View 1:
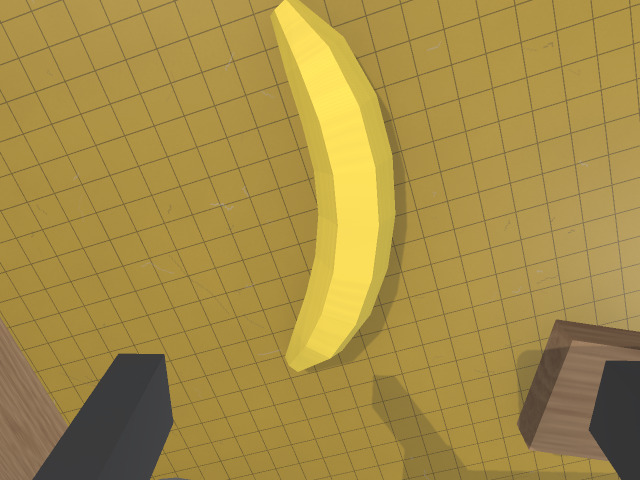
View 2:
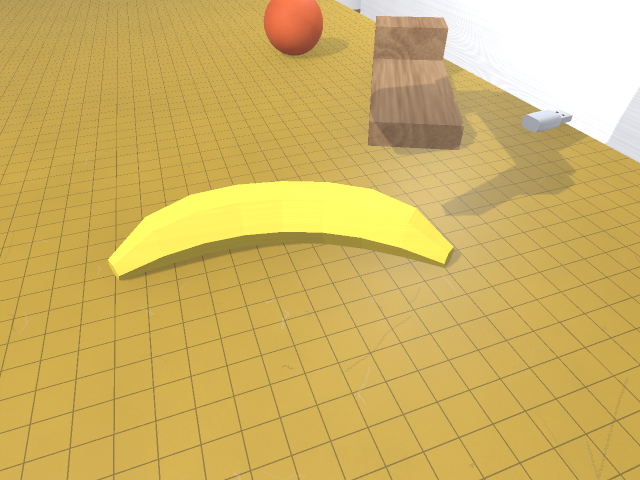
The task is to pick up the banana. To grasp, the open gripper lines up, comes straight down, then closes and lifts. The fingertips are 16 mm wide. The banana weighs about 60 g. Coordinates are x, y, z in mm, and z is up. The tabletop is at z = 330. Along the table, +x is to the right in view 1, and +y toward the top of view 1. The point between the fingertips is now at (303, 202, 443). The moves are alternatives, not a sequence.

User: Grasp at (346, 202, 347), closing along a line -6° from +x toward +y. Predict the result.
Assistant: A finger hits the banana on the way in.

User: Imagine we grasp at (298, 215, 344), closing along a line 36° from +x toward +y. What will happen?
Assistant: It slips out of the fingers as they lift.
